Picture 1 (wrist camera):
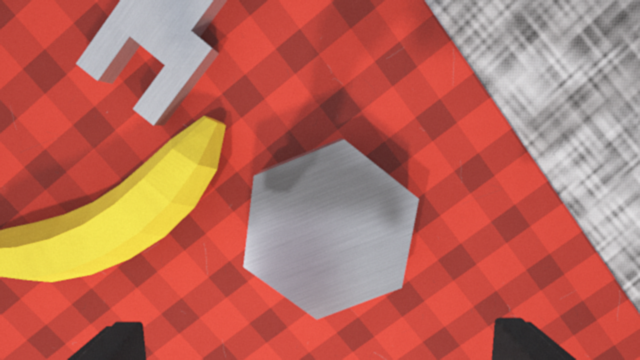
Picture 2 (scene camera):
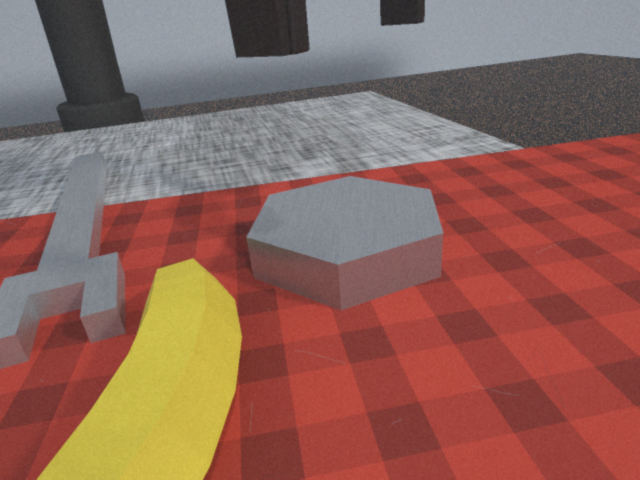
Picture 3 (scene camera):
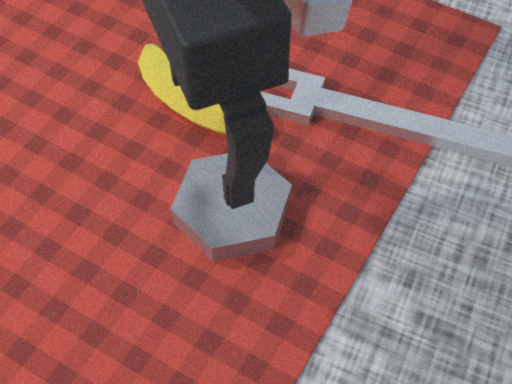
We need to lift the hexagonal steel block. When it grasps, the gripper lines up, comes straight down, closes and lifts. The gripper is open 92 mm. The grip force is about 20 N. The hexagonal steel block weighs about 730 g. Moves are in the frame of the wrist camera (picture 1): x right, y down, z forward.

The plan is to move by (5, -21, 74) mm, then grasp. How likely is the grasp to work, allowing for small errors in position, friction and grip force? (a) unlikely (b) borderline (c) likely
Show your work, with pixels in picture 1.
Open fingertips: (233, 230) and (423, 228)
Their height above the table: 11 mm
Way in: clear.
The fingers overlap it by 8 mm from their tips.
Width at the pads: 77 mm
Once gripped, the pads press on it about 10° from head-on.
Weight: about 730 g
Center of mass: (329, 227), 1 mm horizontally from the middle of where it's gripped
The pads can hold that.
Answer: c

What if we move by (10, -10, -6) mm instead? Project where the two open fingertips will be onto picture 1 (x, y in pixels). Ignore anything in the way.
(173, 323) and (543, 319)

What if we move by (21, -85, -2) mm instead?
(221, 27) and (575, 25)

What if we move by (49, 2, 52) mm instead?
(327, 292) and (547, 290)

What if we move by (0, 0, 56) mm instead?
(212, 285) and (426, 283)

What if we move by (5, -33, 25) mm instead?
(199, 214) and (468, 212)

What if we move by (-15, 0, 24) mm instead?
(138, 314) and (411, 311)
